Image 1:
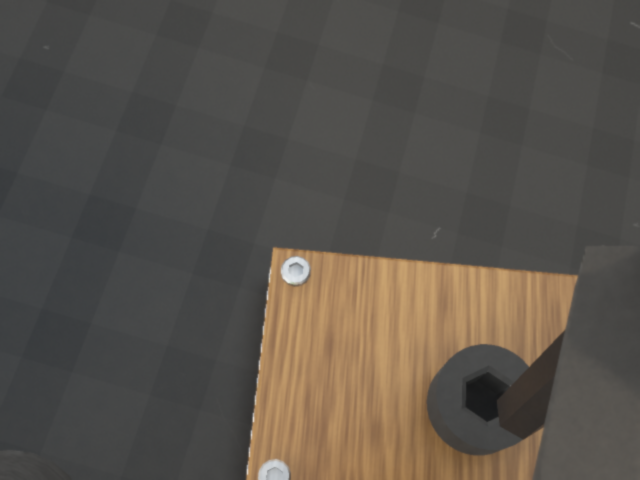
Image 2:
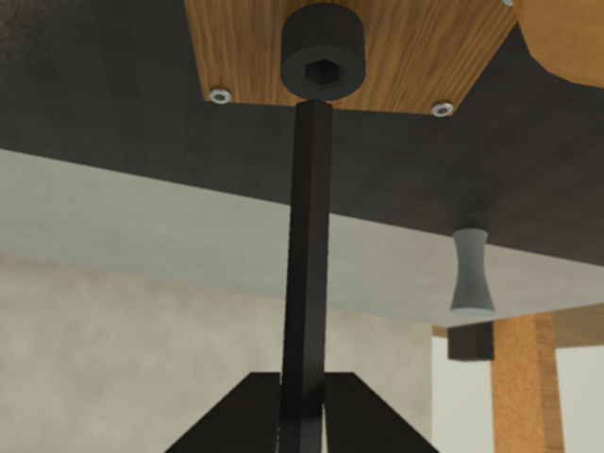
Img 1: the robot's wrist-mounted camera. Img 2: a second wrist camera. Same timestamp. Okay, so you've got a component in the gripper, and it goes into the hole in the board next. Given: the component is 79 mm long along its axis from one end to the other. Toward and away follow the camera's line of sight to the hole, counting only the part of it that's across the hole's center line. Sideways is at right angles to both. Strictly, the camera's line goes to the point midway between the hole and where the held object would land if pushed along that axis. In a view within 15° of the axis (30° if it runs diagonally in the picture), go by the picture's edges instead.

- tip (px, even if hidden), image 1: (519, 414)
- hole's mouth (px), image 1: (488, 395)
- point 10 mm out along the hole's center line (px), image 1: (501, 386)
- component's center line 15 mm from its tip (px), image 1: (547, 389)
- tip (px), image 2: (314, 107)
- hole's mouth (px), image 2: (322, 75)
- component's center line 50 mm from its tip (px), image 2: (304, 348)
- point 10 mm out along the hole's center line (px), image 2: (323, 112)
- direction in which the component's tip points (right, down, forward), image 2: [0.04, -0.97, 0.23]
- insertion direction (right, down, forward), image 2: [0.01, -0.94, 0.34]
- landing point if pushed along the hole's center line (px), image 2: (314, 60)
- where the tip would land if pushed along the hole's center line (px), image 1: (501, 423)
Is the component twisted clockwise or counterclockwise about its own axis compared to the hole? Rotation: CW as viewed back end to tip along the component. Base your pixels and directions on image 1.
counterclockwise
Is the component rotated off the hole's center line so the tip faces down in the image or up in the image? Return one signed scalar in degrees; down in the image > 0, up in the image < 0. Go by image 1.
5.0
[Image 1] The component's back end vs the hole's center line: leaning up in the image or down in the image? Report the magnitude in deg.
up, 5.0°
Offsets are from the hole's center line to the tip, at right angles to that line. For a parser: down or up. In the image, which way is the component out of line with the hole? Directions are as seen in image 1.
down
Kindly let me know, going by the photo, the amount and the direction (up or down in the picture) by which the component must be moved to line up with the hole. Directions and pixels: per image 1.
Up, 5.6 mm
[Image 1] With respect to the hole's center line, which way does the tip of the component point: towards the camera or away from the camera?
towards
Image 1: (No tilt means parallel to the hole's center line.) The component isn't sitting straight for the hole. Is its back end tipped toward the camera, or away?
Away
